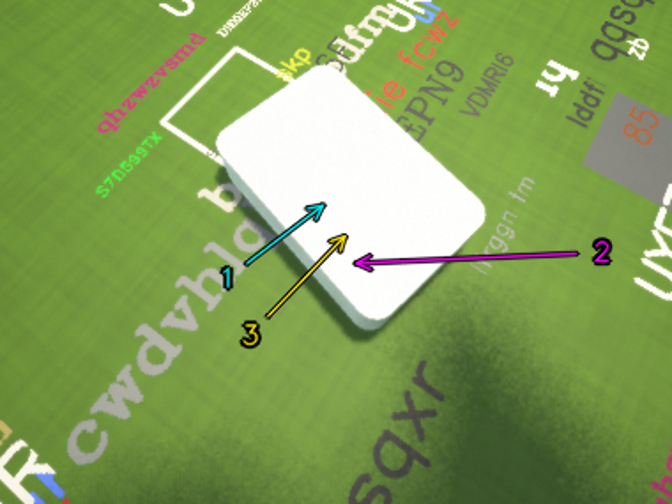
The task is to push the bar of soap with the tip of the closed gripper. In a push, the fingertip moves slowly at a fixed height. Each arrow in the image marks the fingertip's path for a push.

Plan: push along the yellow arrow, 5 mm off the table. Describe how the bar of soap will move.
It slides, and turns counterclockwise by about 15° (seen from above).
